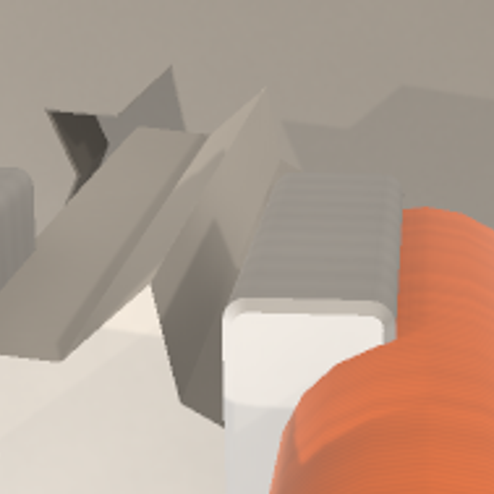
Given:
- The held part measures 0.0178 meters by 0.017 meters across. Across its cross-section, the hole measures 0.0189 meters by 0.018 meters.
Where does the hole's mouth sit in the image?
[138, 175]
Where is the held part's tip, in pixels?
[229, 194]
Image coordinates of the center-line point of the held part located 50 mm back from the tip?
[108, 436]
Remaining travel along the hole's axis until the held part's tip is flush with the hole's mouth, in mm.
11 mm
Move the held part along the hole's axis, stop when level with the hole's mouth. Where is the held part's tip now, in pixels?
[245, 164]
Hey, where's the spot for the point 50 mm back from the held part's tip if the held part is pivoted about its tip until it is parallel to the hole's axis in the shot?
[108, 436]
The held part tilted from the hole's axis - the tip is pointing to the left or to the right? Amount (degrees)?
0 degrees
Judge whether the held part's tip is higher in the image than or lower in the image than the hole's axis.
higher
